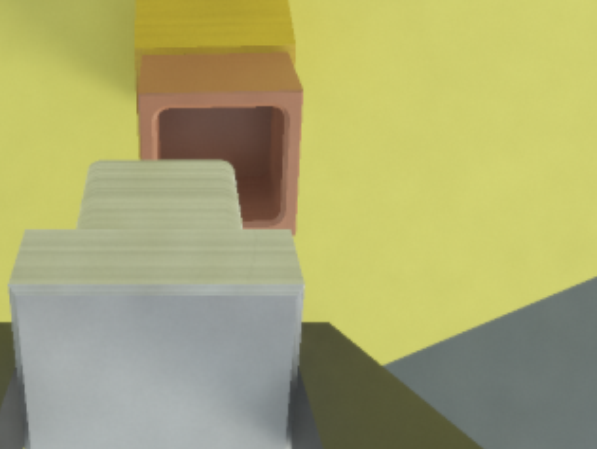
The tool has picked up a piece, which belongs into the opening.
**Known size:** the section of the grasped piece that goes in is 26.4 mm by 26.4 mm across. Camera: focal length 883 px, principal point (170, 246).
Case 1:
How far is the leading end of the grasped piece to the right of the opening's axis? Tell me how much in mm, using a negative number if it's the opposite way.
-12.3
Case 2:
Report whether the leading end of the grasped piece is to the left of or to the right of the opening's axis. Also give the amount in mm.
Left, 12.3 mm
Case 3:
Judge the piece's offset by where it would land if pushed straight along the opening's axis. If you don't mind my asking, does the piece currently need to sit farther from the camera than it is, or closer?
farther
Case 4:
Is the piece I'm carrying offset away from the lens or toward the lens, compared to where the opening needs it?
It's offset toward the lens.
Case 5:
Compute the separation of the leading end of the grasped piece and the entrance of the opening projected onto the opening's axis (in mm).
26.5 mm
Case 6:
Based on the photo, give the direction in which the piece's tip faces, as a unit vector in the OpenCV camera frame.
[0.00, -0.48, 0.88]
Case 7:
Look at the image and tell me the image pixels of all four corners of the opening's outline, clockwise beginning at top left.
(156, 110), (285, 107), (280, 222), (159, 225)
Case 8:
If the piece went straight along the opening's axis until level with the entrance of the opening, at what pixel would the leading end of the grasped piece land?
(162, 166)
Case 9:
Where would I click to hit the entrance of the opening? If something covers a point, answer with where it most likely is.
(220, 168)
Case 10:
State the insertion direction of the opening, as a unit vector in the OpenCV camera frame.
[0.00, -0.48, 0.88]
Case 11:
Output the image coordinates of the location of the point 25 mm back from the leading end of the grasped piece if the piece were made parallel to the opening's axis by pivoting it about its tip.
(159, 294)
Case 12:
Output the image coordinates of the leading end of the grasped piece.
(161, 223)
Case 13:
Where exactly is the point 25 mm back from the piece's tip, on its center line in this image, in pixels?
(159, 294)
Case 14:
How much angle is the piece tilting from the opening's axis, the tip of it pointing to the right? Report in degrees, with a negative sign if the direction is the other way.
0
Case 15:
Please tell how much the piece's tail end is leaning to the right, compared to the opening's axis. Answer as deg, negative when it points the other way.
0
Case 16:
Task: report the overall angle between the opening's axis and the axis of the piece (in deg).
0°
